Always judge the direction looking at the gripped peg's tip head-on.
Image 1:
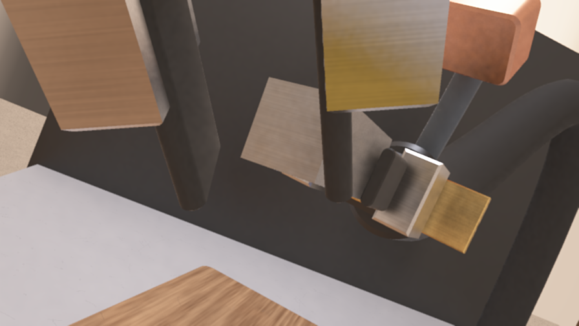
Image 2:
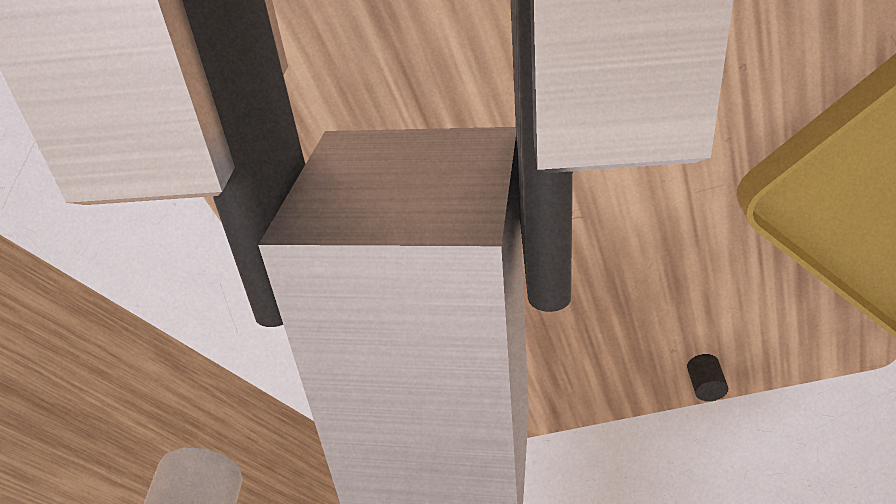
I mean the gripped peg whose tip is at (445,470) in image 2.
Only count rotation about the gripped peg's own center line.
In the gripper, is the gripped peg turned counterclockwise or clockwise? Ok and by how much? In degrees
counterclockwise, 7°
